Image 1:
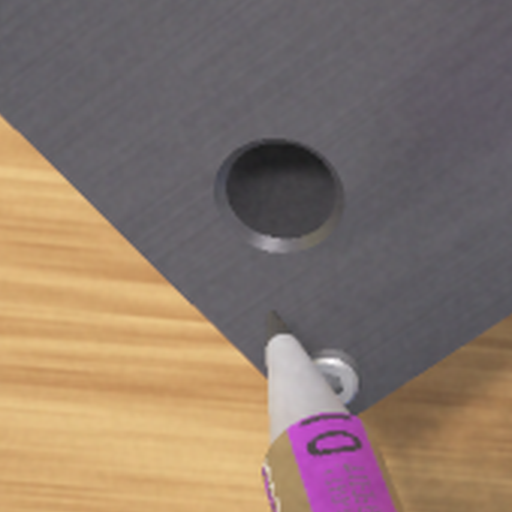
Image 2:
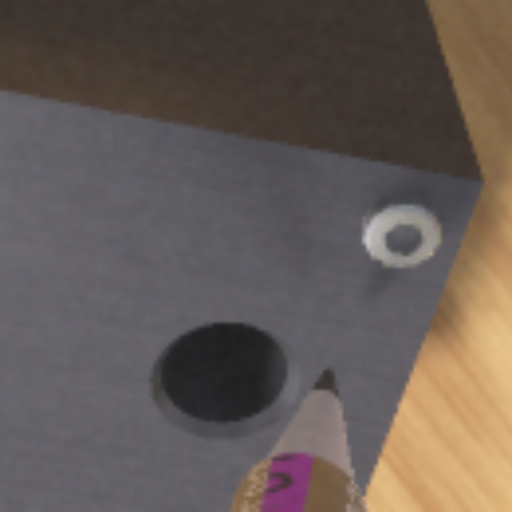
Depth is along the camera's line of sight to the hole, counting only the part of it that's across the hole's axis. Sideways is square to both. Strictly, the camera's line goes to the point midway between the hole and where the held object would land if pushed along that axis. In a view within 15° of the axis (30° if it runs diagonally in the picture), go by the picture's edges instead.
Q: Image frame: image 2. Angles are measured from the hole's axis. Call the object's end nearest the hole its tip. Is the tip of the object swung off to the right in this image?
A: Yes.
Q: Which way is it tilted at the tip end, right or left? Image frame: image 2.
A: right
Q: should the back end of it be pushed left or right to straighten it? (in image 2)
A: right
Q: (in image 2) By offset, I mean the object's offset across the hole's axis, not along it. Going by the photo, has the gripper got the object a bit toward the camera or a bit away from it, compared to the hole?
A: A bit toward the camera, 4.7 mm.
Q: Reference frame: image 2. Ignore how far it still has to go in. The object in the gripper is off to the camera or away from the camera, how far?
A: To the camera, 4.7 mm.
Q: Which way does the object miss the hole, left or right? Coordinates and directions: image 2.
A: right
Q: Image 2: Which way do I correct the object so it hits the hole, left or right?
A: left
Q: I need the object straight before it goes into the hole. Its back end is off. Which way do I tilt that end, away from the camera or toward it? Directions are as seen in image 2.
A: Away from the camera.
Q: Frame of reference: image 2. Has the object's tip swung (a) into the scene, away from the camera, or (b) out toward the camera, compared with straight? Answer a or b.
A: a
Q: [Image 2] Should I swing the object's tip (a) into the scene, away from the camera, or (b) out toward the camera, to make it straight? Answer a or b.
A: b
